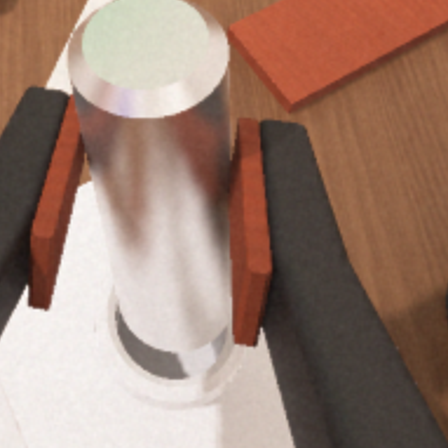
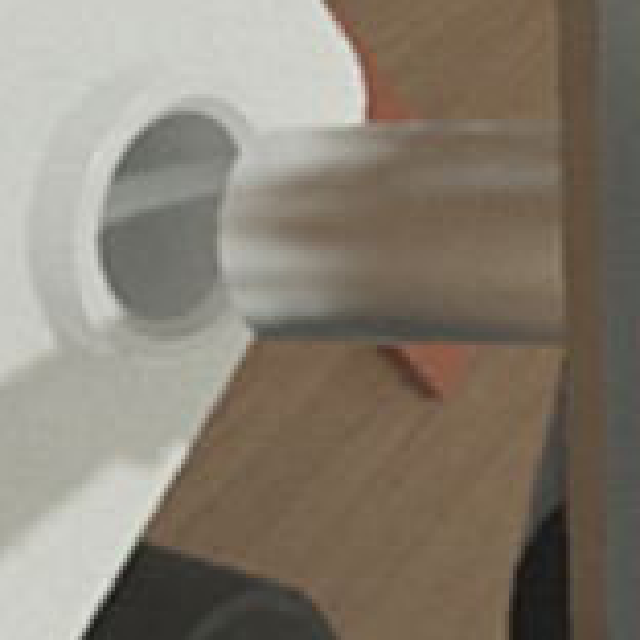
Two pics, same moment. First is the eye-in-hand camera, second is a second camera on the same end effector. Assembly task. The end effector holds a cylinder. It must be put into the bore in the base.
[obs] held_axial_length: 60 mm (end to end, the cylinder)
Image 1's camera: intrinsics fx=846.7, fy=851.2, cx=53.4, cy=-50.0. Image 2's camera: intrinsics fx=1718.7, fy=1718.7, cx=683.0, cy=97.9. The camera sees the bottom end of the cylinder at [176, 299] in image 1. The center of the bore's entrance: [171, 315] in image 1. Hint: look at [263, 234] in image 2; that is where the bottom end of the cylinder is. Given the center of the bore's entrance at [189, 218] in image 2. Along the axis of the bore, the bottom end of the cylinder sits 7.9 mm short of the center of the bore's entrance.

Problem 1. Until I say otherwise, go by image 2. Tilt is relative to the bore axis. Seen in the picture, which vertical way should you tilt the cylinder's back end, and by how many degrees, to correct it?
Down, 10°
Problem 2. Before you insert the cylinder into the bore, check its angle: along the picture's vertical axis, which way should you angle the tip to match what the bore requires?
Up
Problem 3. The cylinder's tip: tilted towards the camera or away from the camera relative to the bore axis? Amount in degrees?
2° towards
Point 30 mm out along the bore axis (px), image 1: [188, 244]
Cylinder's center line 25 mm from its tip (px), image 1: [165, 212]
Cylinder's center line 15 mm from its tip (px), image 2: [423, 232]
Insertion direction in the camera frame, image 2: [-0.90, -0.13, 0.42]
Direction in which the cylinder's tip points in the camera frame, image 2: [-0.93, 0.04, 0.36]
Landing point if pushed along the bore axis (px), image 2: [189, 218]
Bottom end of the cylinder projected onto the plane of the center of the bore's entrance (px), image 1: [172, 315]
